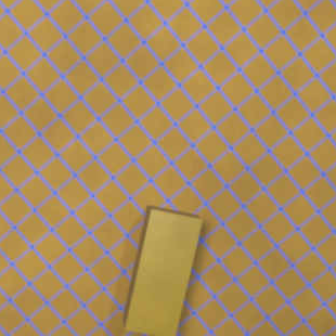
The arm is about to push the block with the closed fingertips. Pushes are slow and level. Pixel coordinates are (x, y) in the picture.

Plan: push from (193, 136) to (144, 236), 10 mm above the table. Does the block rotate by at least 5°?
Yes
